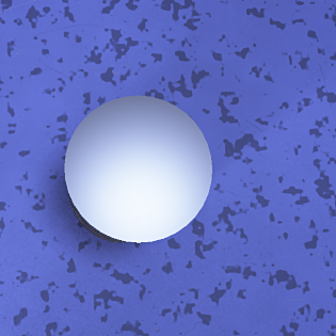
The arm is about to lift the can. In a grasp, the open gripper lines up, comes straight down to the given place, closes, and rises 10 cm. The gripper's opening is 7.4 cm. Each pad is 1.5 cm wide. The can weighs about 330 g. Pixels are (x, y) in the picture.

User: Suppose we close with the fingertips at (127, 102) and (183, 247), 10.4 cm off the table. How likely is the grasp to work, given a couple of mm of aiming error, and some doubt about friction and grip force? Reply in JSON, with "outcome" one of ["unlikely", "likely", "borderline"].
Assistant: {"outcome": "borderline"}
